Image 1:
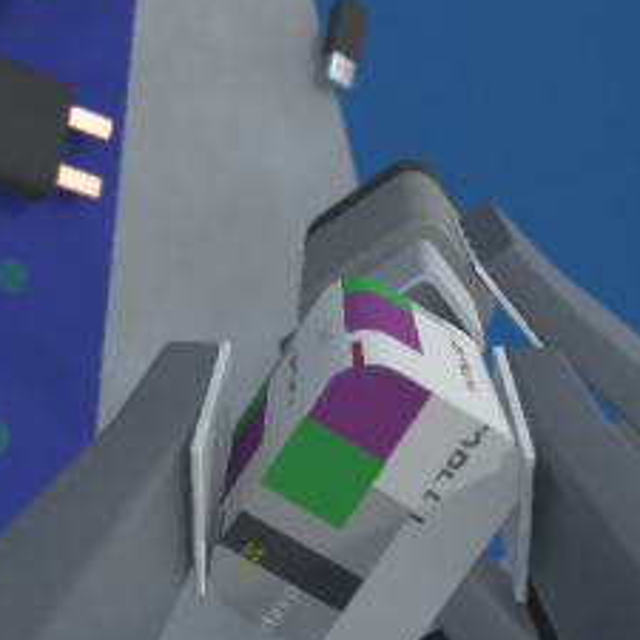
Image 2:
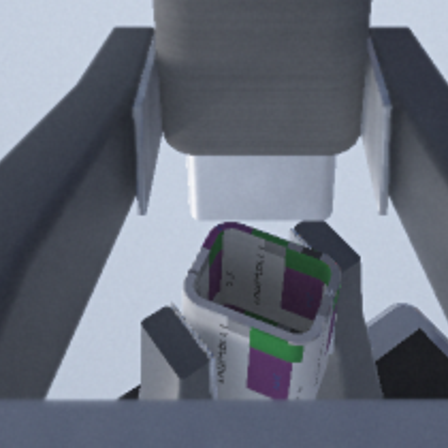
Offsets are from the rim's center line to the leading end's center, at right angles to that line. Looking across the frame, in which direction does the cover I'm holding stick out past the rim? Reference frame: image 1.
To the left.

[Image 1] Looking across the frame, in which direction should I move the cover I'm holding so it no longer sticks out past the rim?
To the right.

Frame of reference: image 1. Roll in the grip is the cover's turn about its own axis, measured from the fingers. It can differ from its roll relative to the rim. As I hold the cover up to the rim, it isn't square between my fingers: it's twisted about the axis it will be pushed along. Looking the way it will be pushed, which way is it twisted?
Clockwise

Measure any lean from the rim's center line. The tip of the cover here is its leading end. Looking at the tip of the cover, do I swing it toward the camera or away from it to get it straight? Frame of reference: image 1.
Toward

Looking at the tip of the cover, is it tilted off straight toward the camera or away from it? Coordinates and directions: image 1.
Away

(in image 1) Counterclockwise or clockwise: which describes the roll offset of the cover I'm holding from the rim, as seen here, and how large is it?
Counterclockwise, 22°.

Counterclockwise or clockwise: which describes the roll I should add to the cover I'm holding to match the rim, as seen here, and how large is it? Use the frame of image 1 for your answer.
Clockwise, 22°.

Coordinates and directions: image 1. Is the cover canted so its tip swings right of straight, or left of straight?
Left

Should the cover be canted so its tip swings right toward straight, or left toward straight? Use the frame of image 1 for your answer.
Right

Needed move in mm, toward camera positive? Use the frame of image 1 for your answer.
-8.4 mm

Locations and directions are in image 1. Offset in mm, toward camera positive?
8.4 mm
